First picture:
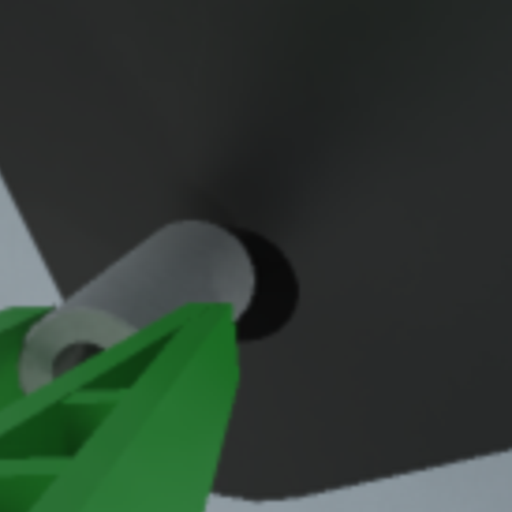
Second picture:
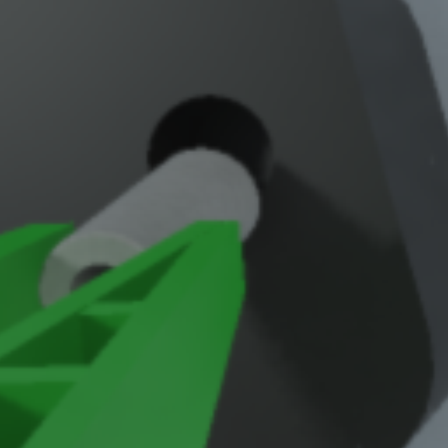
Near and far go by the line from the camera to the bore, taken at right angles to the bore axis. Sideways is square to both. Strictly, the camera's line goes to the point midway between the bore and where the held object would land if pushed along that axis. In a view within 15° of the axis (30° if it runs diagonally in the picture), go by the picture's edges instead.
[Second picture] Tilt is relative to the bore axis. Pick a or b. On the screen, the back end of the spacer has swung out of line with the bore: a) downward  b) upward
a
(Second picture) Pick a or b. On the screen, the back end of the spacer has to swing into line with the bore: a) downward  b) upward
b
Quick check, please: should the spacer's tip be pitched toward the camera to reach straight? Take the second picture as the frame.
No
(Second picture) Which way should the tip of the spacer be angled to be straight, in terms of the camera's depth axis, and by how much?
Away from the camera, 3°
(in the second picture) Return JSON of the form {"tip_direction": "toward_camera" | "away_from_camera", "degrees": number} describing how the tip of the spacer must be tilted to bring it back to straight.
{"tip_direction": "away_from_camera", "degrees": 3}
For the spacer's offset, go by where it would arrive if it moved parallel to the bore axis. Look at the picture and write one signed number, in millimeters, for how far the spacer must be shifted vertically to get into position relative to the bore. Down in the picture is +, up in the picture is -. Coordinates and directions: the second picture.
-3.3 mm
